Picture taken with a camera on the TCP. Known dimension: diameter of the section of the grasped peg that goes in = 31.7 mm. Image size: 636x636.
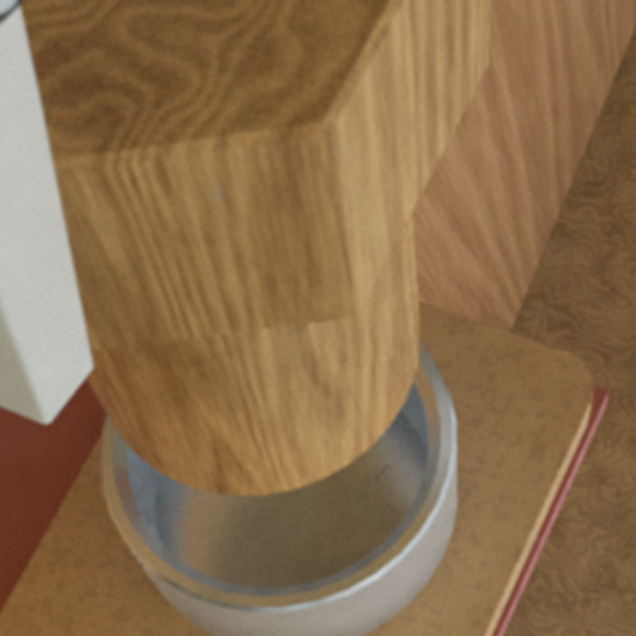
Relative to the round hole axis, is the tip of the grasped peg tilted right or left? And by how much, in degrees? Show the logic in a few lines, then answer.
Tip at (258, 354)
30 mm back along its center line: (202, 169)
If it were straight, that would be at (200, 170)
The difference has a component of 2.2 px right
At about 12.99 px/mm, that's 2.2 / 12.99 = 0.2 mm
Its tail end leans asin(0.2 / 30) = 0° that way
Answer: 0°
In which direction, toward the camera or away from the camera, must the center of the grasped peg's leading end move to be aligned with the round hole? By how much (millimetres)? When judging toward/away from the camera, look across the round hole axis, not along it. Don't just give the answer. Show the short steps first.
Tip at (258, 354), round hole at (273, 438)
Gap along the axis ≈ 14.4 mm
Pushed straight in, it lands at (277, 417)
Its miss has a component of 18.6 px away from the camera
Scale that way ≈ 8.3 px/mm
Offset = 18.6 / 8.3 = 2.2 mm
Answer: Toward, 2.2 mm
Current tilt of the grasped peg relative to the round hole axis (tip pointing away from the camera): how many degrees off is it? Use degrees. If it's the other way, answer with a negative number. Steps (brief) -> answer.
If it were straight, the grasped peg would be seen about 29° from end-on
It's seen about 30° from end-on
Its tail end leans 30 - 29 = 1° away from the camera, so its tip points toward the camera
Answer: -1
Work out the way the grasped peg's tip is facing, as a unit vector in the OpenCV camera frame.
[0.17, 0.36, 0.92]
